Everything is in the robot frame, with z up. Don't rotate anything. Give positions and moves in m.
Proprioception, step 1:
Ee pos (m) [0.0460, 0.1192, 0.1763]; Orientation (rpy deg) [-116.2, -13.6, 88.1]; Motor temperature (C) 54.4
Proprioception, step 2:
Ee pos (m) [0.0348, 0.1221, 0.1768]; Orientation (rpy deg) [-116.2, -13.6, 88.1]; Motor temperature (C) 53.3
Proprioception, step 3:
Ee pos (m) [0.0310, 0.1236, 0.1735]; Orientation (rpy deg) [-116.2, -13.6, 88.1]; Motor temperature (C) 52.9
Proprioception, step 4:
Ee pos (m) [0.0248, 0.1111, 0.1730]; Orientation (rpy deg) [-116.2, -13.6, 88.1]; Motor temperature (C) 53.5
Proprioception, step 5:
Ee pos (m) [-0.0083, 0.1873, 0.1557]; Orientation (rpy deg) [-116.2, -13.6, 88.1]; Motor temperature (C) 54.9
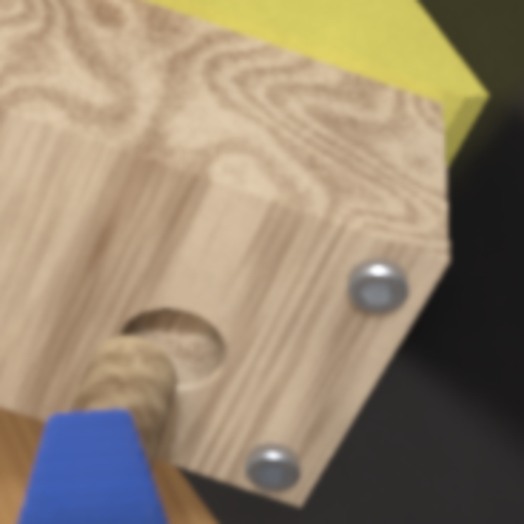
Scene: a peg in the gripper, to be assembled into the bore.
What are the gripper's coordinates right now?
[-0.0083, 0.1873, 0.1557]
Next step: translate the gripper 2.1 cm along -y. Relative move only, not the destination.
[0.0000, -0.0210, 0.0000]
